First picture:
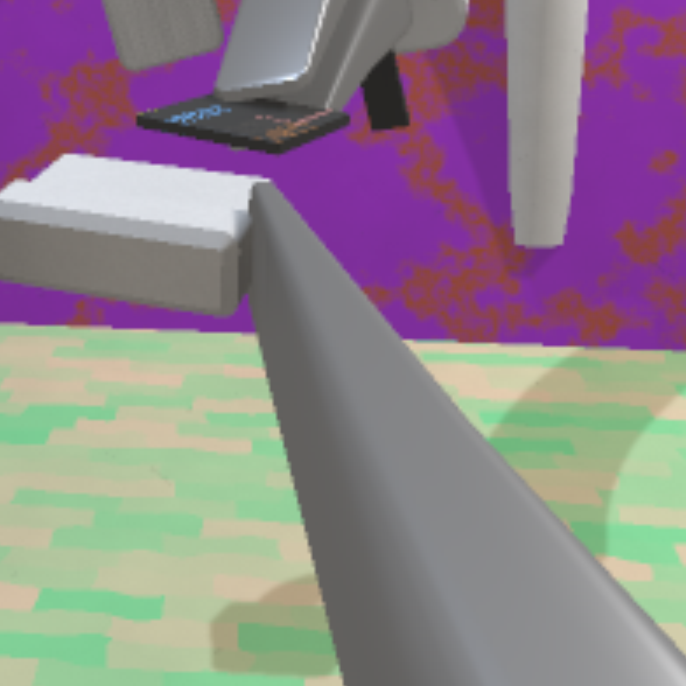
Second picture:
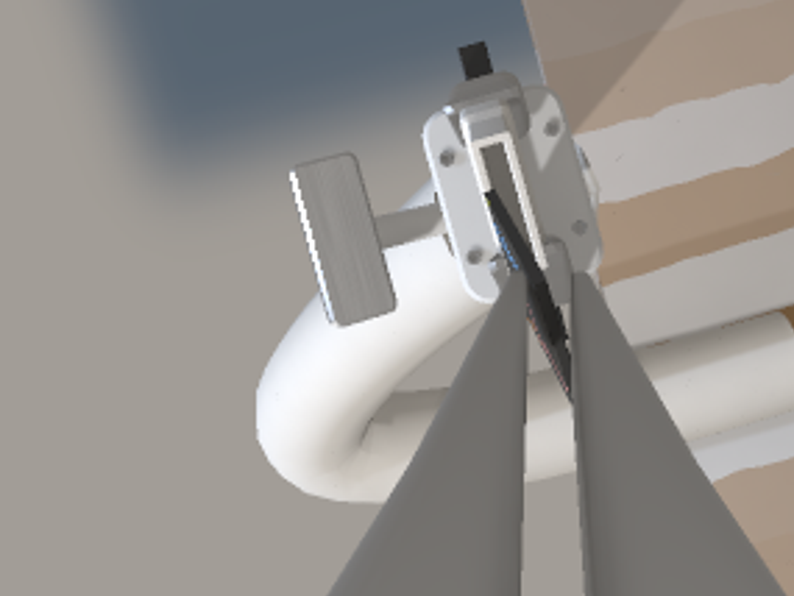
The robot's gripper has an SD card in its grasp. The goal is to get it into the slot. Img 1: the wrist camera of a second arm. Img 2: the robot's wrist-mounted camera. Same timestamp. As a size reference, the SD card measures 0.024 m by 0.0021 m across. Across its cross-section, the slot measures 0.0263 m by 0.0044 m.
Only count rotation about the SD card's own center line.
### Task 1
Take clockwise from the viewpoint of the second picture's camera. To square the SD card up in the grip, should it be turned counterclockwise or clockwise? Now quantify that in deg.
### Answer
clockwise, 15°
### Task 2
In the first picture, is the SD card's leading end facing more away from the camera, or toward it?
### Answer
toward
